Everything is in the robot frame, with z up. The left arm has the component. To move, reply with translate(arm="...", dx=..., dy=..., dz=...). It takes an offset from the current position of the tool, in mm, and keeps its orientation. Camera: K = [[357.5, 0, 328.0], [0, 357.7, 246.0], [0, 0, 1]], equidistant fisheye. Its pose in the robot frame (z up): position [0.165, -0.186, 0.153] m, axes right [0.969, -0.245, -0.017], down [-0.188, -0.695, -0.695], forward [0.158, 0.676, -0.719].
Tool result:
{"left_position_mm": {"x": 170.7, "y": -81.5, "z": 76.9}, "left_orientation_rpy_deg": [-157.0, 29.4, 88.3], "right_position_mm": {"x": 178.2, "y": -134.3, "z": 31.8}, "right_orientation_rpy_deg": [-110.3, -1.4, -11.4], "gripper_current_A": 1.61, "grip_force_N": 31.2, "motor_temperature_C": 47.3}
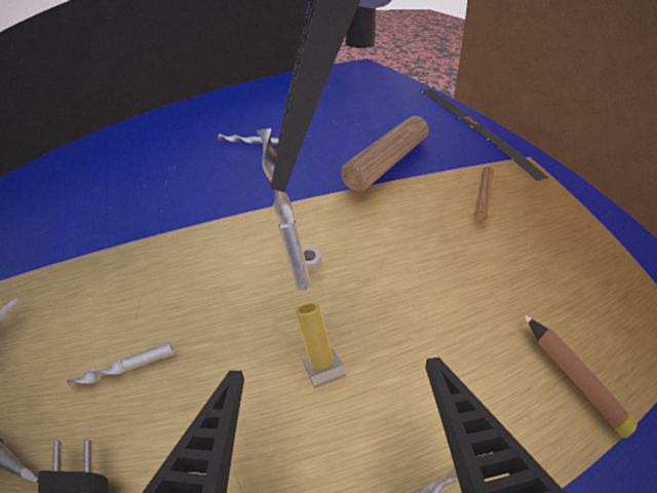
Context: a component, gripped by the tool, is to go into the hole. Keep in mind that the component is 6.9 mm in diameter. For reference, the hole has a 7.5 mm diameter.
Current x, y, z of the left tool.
{"x": 170.7, "y": -81.5, "z": 76.9}
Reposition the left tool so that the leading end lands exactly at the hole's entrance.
translate(arm="left", dx=0.2, dy=-4.7, dz=-9.0)
